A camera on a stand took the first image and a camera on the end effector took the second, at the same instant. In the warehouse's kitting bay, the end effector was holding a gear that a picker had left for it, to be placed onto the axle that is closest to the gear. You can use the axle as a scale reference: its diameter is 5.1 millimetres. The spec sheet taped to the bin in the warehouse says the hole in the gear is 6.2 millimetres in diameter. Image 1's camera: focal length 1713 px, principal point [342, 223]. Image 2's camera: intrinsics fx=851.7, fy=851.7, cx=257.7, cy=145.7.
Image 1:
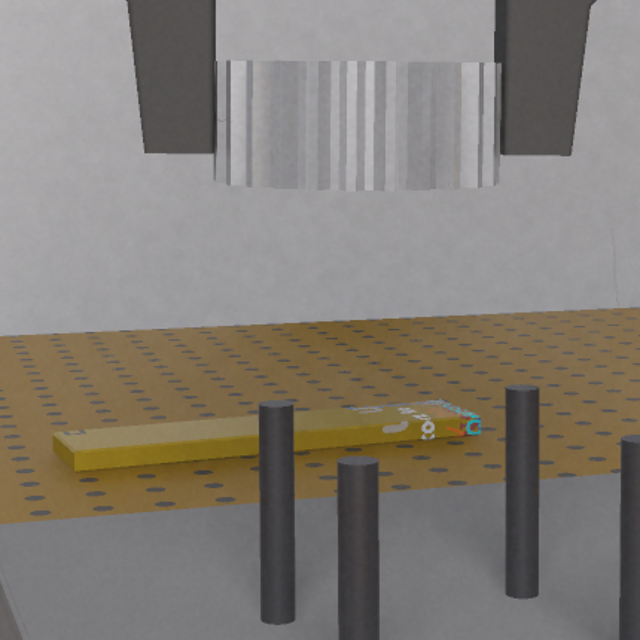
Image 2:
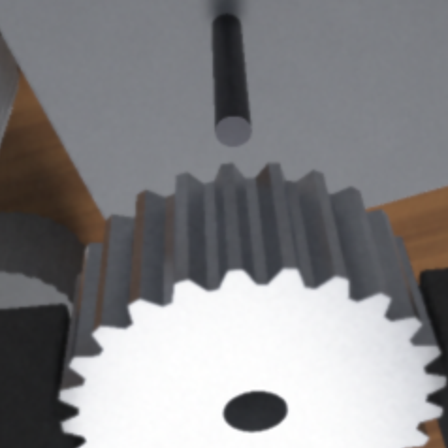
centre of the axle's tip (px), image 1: [357, 460]
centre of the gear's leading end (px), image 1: [356, 181]
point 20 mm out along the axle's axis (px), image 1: [357, 298]
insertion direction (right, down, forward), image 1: [0.01, 1.00, 0.09]
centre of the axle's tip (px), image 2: [233, 131]
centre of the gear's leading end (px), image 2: [245, 297]
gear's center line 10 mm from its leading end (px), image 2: [252, 372]
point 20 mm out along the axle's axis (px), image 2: [239, 225]
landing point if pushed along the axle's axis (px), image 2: [233, 119]
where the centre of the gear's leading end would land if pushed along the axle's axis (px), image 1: [358, 456]
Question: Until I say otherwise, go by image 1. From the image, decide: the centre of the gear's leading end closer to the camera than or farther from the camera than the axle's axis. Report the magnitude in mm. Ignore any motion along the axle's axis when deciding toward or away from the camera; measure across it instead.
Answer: farther, 2 mm
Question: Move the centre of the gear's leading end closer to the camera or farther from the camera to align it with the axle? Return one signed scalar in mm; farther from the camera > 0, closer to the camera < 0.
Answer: -2
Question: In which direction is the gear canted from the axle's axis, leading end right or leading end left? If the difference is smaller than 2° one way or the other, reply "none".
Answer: none
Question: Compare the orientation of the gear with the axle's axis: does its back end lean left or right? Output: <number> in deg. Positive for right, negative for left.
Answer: 1
